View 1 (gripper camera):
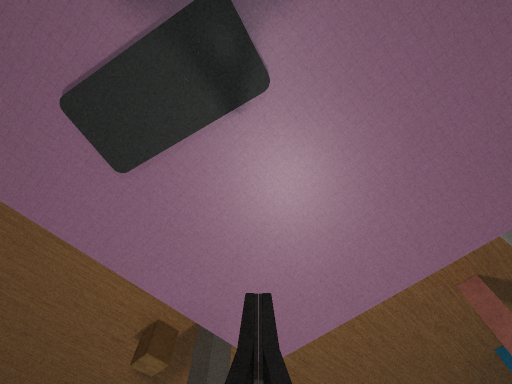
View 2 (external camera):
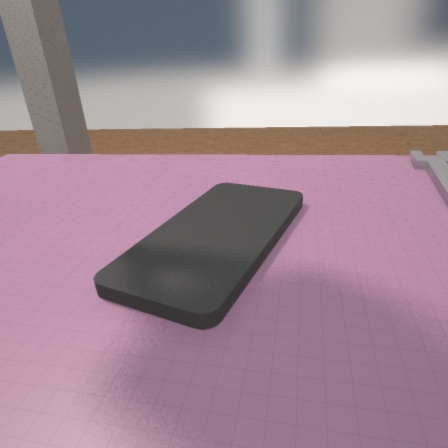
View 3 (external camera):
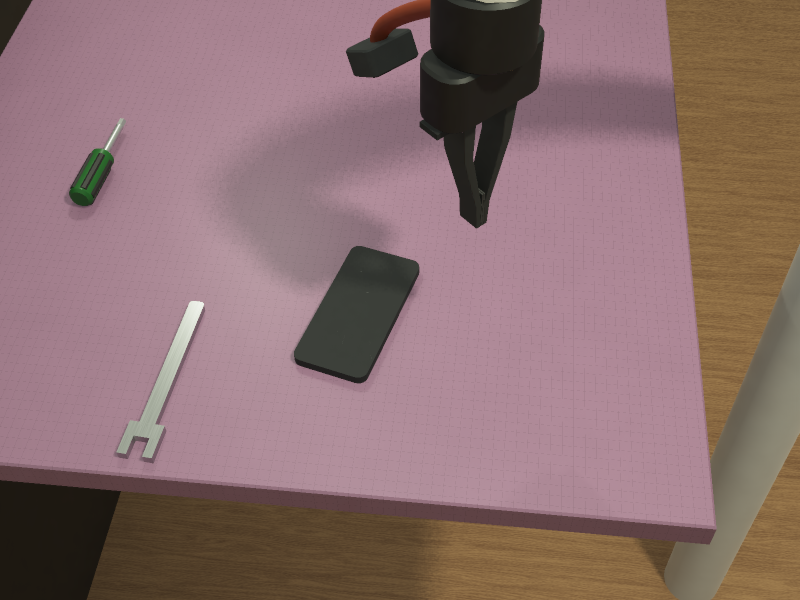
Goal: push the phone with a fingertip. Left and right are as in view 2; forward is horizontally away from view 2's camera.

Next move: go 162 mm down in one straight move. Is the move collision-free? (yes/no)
no
